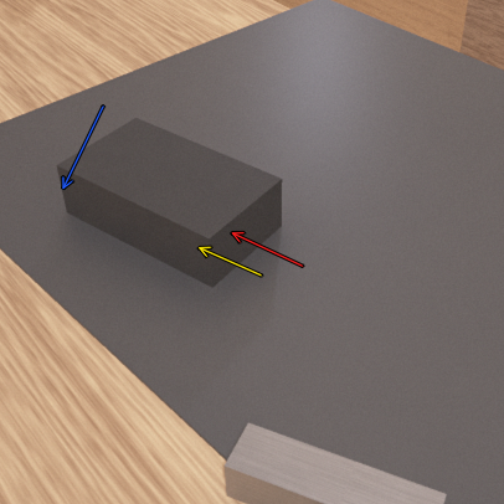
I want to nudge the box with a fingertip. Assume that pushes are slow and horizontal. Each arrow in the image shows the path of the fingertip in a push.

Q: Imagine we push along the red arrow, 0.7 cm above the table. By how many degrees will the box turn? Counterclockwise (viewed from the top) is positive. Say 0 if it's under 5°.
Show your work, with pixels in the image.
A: The push goes from (302, 265) to (232, 233).
In the image, it goes mostly left.
The center of mass is at (171, 196). Projected to the push's height, it's at (172, 204).
The push's line passes through the center of mass.
Pushing left, through the center of mass, slides it with almost no turn.
Answer: 0
